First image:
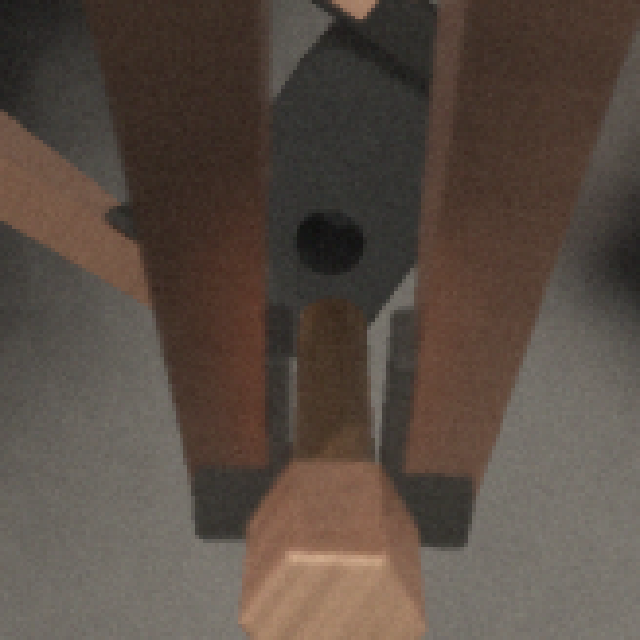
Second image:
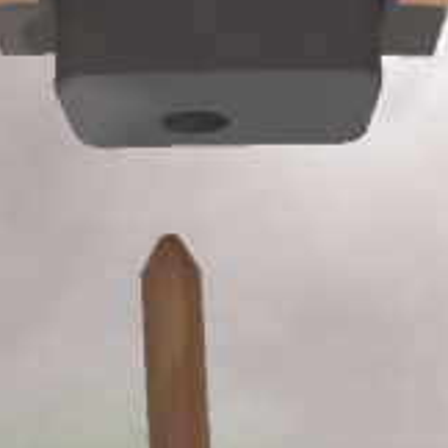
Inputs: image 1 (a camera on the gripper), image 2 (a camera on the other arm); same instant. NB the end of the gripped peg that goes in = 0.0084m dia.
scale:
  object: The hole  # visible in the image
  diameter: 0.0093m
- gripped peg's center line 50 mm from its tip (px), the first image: (333, 480)
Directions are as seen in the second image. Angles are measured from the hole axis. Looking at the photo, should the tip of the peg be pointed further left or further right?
It should be pointed further right.
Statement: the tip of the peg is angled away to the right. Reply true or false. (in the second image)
false
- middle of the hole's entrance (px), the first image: (329, 243)
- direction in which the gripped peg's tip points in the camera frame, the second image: [-0.05, -1.00, 0.02]
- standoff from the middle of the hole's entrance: 14.6 mm
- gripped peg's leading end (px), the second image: (169, 235)
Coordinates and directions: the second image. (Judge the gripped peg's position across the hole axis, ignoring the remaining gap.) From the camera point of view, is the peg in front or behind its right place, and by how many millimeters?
Behind, 4.7 mm
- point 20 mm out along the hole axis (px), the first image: (313, 285)
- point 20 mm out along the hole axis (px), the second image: (195, 267)
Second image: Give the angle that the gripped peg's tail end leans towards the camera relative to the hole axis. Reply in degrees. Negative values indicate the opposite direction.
-5
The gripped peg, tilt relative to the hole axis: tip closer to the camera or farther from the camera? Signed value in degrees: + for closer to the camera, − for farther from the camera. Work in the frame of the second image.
5
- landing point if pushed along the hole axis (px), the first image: (342, 282)
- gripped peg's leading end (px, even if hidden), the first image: (332, 315)
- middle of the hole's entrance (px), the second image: (194, 122)
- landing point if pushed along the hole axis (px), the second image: (168, 133)
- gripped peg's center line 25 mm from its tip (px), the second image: (178, 419)
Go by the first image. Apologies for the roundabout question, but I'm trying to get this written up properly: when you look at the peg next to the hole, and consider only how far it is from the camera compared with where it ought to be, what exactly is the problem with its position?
It's too far from the camera
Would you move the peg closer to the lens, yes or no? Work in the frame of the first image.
Yes
